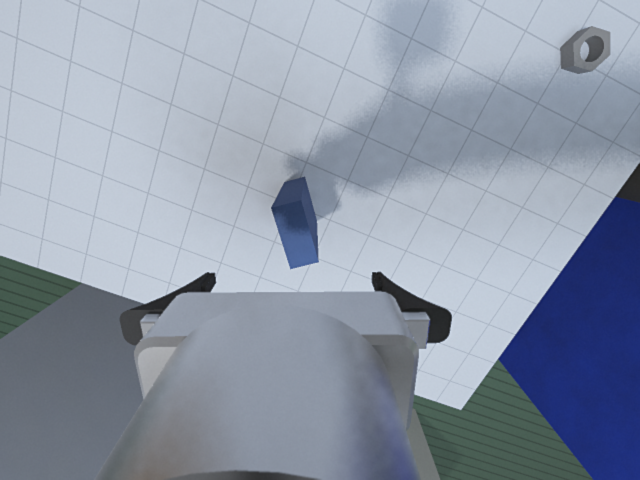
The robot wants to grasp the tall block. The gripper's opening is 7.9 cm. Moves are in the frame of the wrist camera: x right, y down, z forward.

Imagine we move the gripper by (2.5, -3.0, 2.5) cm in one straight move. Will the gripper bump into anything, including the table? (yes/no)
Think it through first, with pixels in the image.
Path of the gripper's tip: (294, 277) to (340, 221)
Height above the table: 19.2 cm to 15.9 cm
Nothing is in the way.
Answer: no
